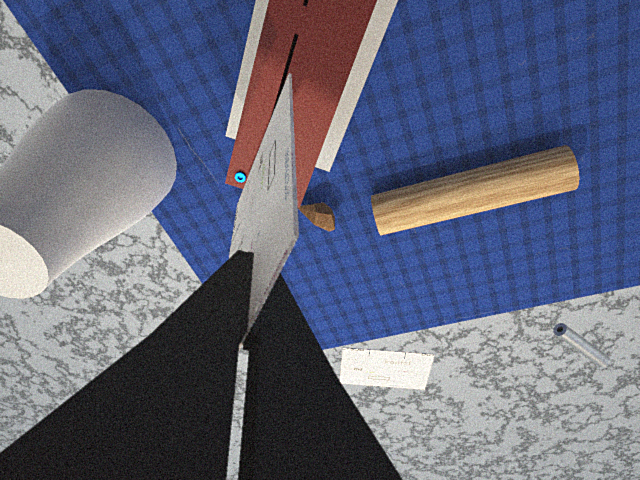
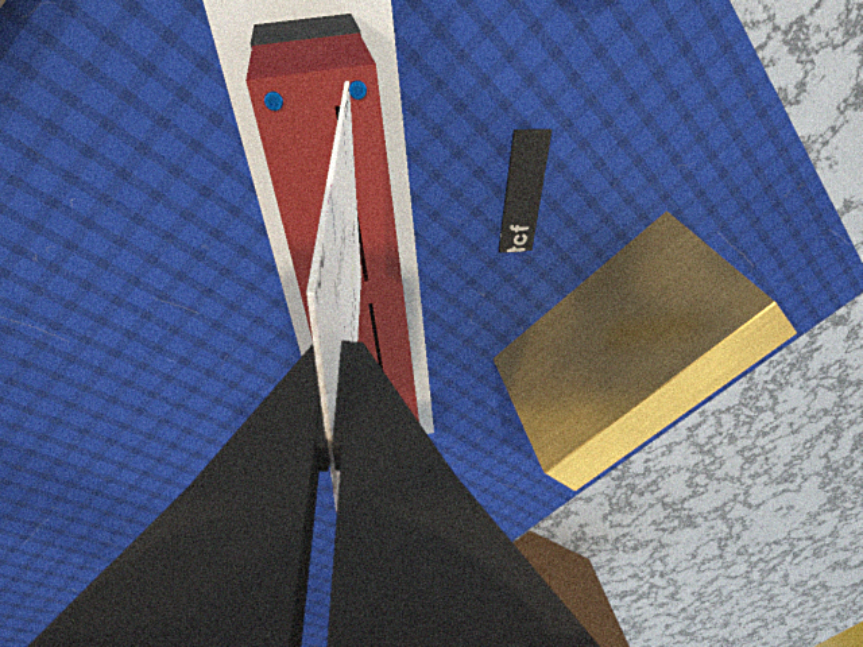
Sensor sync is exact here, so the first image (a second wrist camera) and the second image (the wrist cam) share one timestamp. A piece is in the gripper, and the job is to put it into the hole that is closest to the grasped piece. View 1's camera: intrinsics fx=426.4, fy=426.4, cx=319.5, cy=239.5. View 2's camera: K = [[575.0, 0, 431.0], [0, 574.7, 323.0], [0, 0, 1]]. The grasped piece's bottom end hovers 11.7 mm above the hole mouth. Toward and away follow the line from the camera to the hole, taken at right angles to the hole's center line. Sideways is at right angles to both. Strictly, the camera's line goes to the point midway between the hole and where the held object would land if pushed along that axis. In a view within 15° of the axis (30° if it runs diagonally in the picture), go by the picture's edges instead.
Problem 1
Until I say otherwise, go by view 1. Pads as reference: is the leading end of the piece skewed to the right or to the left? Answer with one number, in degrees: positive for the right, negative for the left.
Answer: 0
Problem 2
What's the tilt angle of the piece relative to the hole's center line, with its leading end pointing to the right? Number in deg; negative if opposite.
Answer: -8
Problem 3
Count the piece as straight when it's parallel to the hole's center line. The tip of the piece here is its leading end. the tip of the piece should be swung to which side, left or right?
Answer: right
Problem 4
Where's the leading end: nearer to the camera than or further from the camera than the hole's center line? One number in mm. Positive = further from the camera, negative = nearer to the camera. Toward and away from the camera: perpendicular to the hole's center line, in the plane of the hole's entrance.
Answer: 9
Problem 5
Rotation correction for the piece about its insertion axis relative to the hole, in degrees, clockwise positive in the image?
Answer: -5
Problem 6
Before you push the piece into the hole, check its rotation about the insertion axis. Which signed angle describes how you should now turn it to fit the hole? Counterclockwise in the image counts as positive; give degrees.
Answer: +5°
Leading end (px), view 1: x=261, y=145
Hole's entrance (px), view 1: x=274, y=110
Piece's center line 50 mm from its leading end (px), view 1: x=254, y=229
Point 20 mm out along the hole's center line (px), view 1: x=265, y=131
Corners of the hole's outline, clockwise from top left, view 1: x=293, y=36, x=297, y=37, x=258, y=172, x=255, y=171
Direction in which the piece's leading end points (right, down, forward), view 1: [-0.07, -0.61, 0.79]
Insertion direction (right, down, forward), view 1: [0.07, -0.58, 0.81]
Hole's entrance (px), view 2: x=353, y=202
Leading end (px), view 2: x=354, y=189
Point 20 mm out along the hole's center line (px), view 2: x=360, y=235
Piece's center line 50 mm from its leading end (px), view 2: x=343, y=301
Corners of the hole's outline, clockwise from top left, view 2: x=335, y=109, x=340, y=109, x=368, y=278, x=364, y=279
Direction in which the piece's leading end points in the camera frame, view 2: [-0.07, -0.61, 0.79]
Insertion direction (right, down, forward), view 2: [-0.20, -0.59, 0.78]
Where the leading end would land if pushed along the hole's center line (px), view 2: x=349, y=172
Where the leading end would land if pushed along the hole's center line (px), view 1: x=267, y=132
